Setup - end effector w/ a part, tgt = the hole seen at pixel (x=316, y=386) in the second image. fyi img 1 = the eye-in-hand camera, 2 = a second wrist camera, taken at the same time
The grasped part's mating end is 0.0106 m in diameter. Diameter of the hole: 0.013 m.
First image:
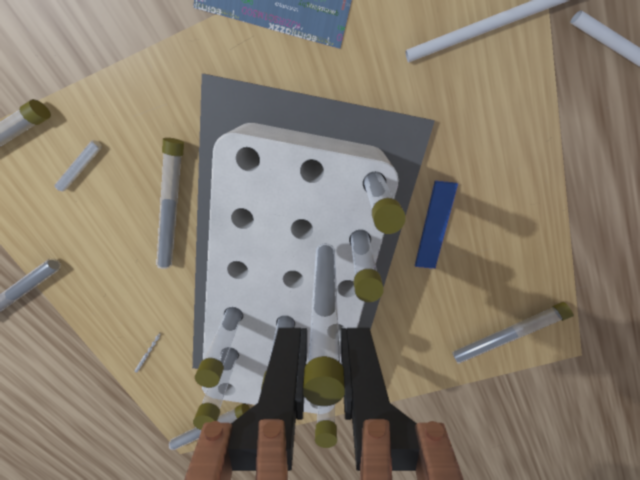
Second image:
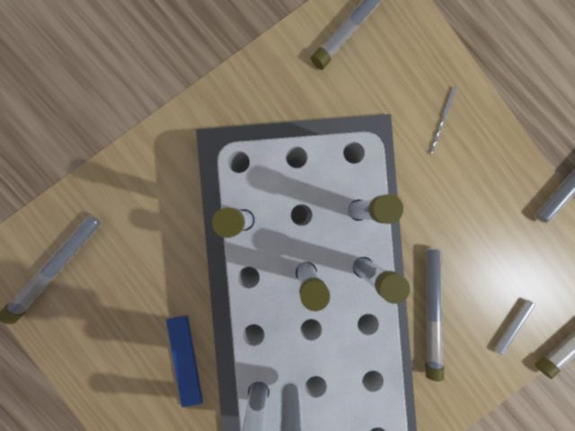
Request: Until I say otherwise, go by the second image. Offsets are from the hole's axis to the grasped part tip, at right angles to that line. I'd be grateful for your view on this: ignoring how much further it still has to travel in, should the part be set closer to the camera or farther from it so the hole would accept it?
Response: farther
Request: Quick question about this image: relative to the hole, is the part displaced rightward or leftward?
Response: It's displaced leftward.
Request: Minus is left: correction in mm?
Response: 14.9 mm
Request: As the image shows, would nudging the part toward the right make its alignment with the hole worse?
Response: No
